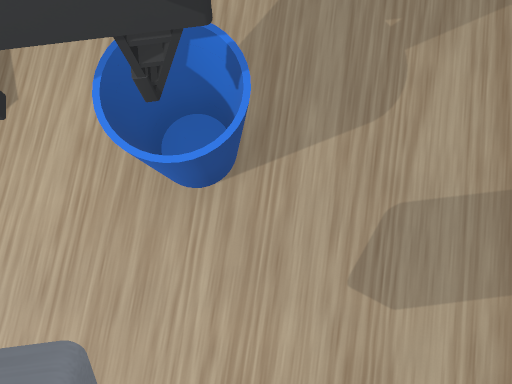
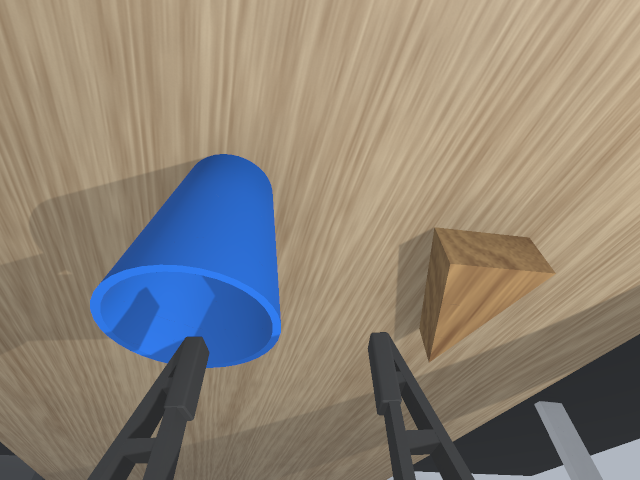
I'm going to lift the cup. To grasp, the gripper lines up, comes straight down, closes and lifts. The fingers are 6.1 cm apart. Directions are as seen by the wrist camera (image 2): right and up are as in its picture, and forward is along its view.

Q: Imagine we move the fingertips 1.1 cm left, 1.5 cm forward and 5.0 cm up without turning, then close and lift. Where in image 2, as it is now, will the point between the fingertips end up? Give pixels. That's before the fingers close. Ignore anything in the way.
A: [266, 213]

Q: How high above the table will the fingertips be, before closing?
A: 6.3 cm

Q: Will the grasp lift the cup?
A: No

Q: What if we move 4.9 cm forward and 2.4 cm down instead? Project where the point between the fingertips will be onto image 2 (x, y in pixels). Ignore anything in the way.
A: [297, 358]

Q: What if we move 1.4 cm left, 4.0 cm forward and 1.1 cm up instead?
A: [267, 294]

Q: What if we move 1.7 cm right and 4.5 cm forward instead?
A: [329, 315]

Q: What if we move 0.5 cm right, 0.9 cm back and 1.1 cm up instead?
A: [300, 318]

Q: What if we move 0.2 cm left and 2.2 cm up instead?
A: [283, 285]

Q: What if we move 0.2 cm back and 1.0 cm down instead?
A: [287, 372]

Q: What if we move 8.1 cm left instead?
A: [73, 342]

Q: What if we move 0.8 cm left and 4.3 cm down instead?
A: [267, 456]
